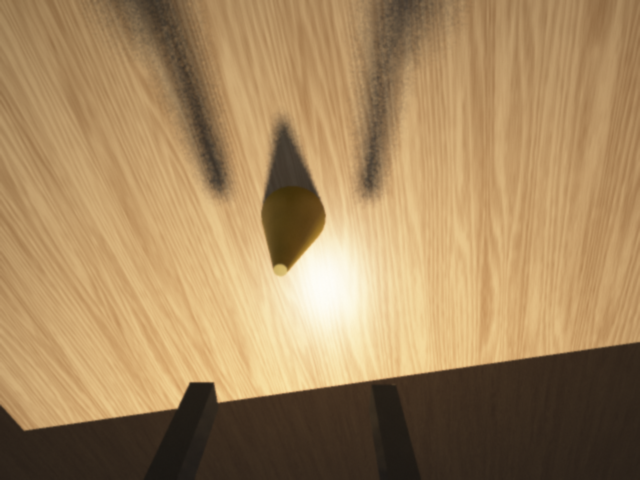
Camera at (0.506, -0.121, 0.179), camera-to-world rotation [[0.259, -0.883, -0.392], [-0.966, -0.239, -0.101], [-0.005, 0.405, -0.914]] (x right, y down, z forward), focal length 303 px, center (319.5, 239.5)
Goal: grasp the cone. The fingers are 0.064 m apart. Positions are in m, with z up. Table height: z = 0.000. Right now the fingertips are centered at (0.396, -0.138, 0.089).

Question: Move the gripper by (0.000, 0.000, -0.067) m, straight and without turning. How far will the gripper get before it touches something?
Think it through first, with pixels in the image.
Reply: Path of the gripper's tip: (293, 394) to (302, 300)
Height above the table: 0.089 m to 0.023 m
Nothing is in the way.
Answer: All the way

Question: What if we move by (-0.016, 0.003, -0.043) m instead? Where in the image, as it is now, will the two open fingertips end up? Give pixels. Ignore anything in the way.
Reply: (232, 346) and (344, 348)

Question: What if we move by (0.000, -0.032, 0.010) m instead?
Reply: (289, 430) and (449, 432)

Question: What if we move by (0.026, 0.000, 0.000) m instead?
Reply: (225, 347) and (391, 349)

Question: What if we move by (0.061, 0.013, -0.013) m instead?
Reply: (215, 245) and (385, 247)

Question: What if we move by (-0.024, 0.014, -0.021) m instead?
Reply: (197, 385) and (322, 387)
